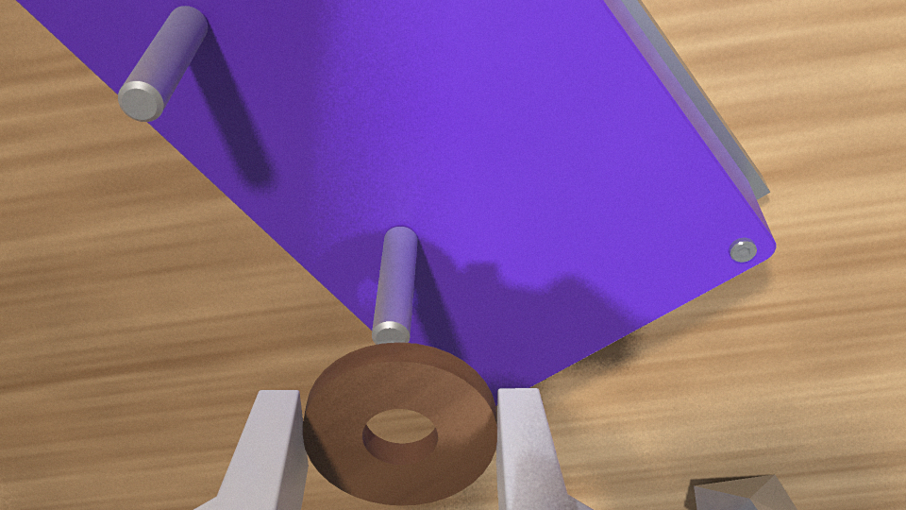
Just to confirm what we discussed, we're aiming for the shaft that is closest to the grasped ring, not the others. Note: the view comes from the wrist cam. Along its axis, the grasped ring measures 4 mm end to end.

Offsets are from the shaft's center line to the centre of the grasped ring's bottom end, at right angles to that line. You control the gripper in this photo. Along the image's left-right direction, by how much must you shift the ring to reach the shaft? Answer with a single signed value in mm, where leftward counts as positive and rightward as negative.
+3 mm
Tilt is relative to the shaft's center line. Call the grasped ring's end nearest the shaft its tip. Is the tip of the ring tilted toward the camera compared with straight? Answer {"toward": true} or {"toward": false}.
{"toward": false}
